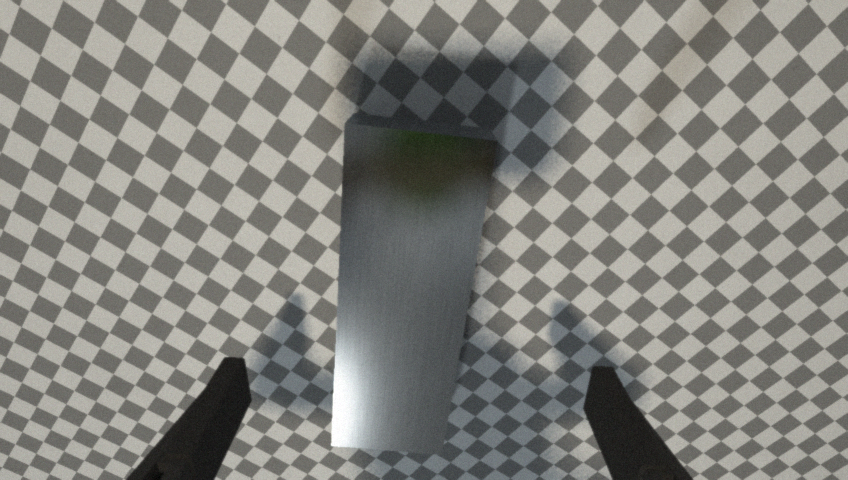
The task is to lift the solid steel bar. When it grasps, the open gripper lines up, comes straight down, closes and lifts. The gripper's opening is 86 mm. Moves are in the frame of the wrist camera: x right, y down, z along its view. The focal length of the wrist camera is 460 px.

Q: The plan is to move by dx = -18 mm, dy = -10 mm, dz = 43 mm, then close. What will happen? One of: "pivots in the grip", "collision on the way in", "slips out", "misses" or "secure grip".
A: secure grip
